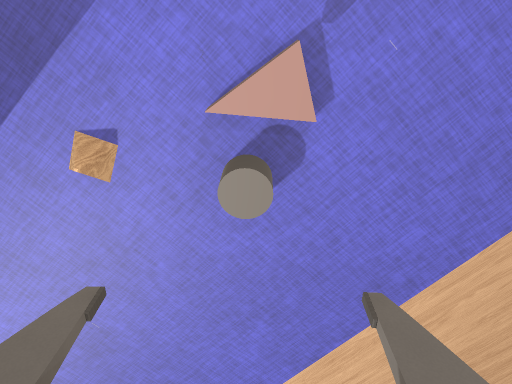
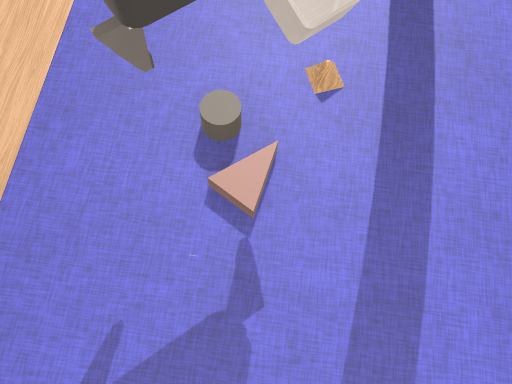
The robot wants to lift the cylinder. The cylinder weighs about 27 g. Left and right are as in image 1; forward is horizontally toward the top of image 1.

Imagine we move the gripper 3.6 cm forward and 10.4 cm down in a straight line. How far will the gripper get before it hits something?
All the way
